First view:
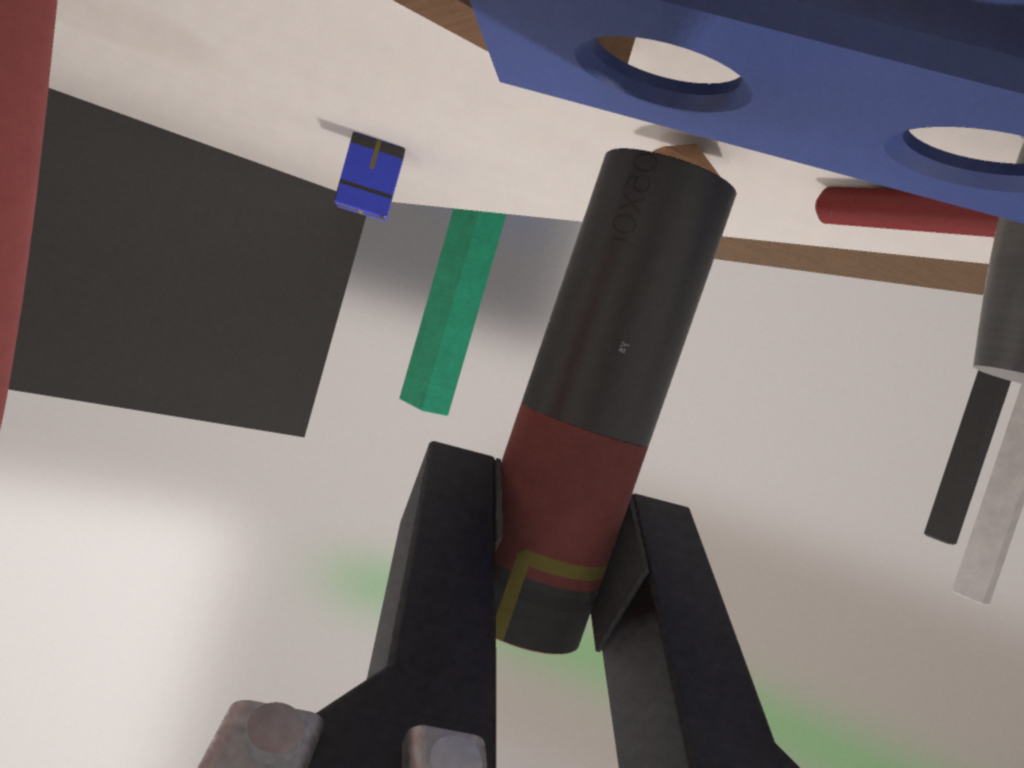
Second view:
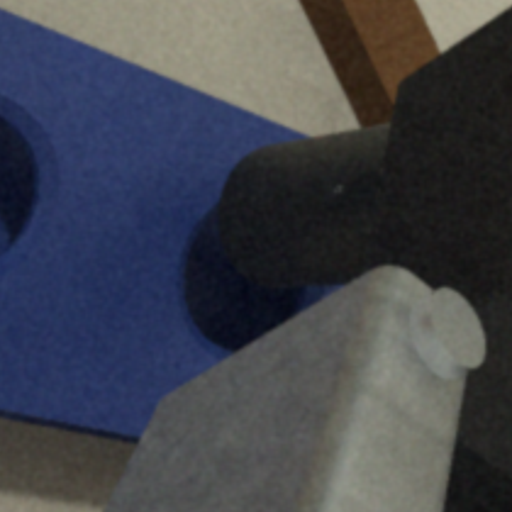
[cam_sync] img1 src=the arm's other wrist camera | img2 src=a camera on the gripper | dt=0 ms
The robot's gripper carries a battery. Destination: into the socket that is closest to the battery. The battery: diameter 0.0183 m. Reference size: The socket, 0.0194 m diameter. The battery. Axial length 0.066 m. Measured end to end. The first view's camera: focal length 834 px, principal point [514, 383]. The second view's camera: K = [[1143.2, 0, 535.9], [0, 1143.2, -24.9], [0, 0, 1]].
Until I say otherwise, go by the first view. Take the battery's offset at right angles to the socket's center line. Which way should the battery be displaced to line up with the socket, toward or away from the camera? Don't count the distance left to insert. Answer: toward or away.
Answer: toward
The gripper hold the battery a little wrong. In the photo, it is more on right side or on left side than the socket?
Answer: Right side
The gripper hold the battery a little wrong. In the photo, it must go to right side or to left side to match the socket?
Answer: Left side
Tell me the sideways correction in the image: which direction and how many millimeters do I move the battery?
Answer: Left, 4.7 mm
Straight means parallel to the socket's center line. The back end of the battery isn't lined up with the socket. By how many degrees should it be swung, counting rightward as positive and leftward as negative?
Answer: +2°
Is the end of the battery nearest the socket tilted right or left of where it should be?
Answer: right
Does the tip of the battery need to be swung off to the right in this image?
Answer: No.
